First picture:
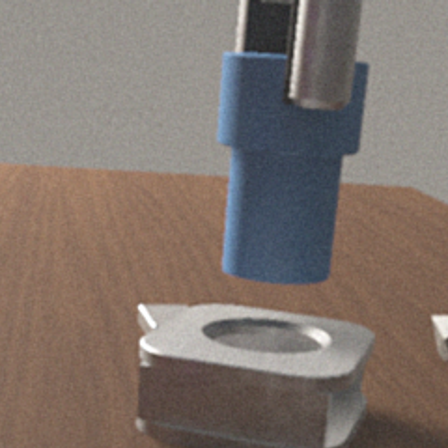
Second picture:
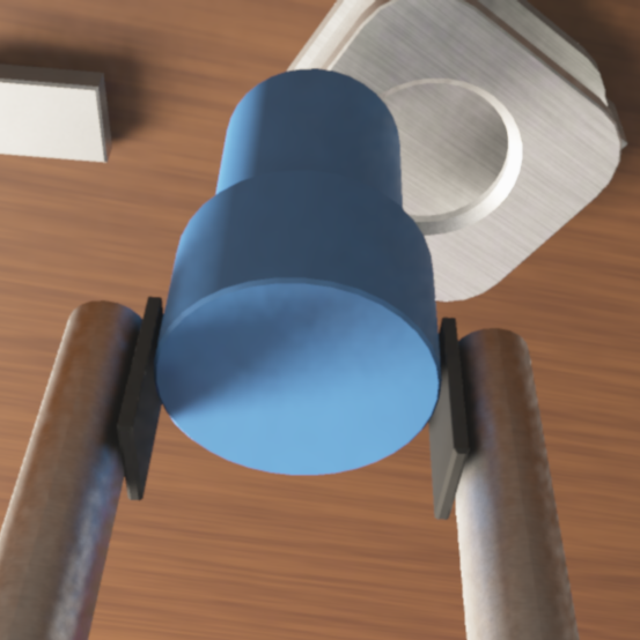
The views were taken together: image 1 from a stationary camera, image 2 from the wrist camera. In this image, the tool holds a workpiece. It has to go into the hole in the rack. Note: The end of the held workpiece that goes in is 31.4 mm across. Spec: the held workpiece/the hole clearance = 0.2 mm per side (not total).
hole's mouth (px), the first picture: (266, 334)
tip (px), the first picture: (275, 272)
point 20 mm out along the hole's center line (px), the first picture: (273, 262)
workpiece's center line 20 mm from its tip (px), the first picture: (282, 203)
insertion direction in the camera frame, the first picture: [-0.07, 0.93, 0.37]
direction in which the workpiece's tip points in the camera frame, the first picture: [-0.07, 0.93, 0.37]
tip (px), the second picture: (313, 150)
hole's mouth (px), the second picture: (429, 162)
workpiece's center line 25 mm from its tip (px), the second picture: (307, 236)
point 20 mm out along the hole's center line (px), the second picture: (434, 225)
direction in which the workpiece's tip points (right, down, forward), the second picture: [0.03, -0.76, 0.65]
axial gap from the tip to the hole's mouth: 12 mm
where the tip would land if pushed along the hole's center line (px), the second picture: (315, 113)
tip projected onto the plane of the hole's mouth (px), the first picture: (272, 313)

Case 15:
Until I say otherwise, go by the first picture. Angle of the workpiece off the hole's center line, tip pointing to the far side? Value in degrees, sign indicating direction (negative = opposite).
0.0

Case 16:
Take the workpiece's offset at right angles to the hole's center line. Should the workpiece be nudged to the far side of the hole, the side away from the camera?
No

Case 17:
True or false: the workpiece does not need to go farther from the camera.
True

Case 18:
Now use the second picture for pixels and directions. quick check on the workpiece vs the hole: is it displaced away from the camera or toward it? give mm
toward the camera, 11 mm

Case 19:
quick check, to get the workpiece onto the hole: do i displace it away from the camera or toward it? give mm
away from the camera, 11 mm
